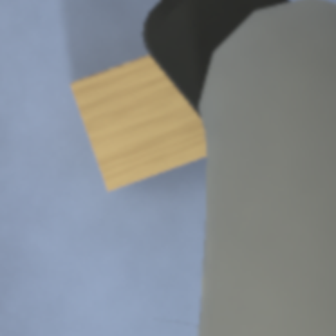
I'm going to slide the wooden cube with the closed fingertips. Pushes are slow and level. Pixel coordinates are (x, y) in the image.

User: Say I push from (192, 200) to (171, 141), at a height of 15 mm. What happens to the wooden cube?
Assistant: It slides, and turns counterclockwise by about 20° (seen from above).
